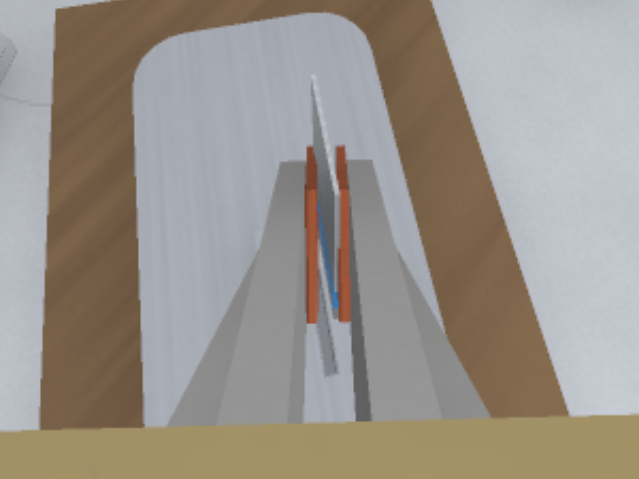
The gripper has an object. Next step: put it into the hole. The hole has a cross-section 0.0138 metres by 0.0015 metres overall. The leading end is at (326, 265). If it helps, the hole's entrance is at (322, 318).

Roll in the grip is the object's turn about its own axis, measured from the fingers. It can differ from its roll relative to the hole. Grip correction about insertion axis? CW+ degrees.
+10°
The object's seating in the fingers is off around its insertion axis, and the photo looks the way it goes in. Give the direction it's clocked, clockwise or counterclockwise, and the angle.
counterclockwise, 10°
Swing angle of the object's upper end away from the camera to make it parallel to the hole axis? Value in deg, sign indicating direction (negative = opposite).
0
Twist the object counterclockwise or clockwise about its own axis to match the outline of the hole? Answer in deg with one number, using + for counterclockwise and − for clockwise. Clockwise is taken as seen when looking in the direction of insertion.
0
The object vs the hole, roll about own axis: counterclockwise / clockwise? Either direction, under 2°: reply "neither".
neither
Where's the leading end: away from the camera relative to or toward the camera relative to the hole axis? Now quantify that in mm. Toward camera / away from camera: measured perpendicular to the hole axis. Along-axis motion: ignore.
Away, 2.1 mm
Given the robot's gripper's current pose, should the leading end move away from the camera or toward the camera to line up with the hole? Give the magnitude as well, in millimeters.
Toward, 2.1 mm
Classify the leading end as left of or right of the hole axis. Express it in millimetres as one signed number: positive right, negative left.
0.8
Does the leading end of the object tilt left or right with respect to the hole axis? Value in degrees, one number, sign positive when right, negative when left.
0
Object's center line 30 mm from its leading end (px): (325, 160)
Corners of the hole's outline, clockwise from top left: (308, 269), (318, 267), (337, 372), (325, 374)
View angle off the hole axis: 16°
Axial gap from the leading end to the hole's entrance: 14.7 mm
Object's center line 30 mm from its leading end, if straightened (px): (325, 161)
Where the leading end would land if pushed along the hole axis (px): (327, 302)
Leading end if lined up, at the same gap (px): (321, 282)
